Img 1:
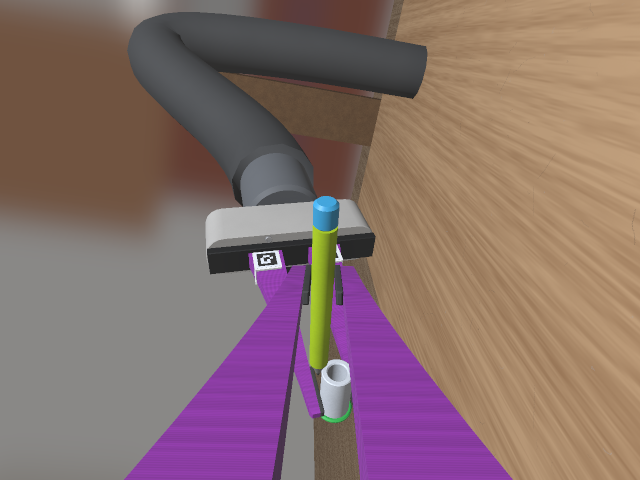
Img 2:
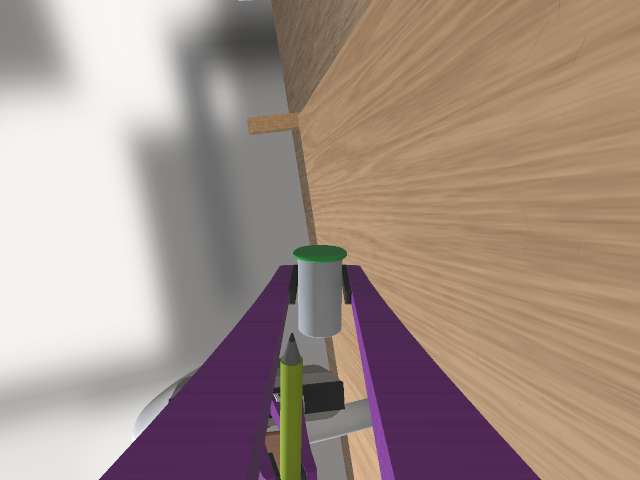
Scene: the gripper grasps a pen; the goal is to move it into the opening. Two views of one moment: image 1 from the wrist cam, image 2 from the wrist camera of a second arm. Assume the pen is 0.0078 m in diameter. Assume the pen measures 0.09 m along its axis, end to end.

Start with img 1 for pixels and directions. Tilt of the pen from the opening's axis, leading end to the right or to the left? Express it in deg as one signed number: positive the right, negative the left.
0

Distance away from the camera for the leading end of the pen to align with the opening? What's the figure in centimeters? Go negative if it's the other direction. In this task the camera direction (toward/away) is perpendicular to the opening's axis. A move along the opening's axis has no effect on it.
+0.43

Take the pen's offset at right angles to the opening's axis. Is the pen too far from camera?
No

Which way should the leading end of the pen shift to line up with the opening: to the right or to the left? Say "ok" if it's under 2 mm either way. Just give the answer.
Right

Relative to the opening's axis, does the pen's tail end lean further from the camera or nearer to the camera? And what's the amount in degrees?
4 deg nearer

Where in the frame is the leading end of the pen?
x=317, y=374

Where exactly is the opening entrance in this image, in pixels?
x=337, y=371

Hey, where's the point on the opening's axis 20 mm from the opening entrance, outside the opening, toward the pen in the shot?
x=341, y=341

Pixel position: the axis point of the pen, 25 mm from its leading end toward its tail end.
x=319, y=338

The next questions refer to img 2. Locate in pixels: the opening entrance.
x=319, y=328

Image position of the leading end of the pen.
x=292, y=333

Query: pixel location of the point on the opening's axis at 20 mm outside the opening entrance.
x=319, y=382

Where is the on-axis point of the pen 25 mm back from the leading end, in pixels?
x=291, y=396

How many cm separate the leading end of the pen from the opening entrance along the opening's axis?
0.24 cm

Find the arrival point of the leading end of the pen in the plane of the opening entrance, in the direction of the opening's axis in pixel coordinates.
x=291, y=327

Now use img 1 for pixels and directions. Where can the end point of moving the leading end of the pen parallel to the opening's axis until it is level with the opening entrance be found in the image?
x=317, y=377
